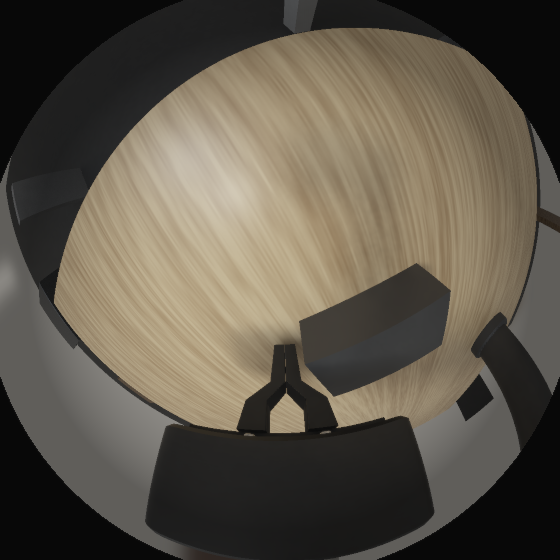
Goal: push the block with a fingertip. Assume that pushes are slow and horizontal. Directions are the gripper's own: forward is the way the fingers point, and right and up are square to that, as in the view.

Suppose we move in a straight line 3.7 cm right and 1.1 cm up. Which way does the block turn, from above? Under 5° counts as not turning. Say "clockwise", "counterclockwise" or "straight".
straight

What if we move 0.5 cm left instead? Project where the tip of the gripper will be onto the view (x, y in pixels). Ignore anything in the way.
(278, 352)

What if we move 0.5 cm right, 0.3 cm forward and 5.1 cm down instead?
(291, 381)
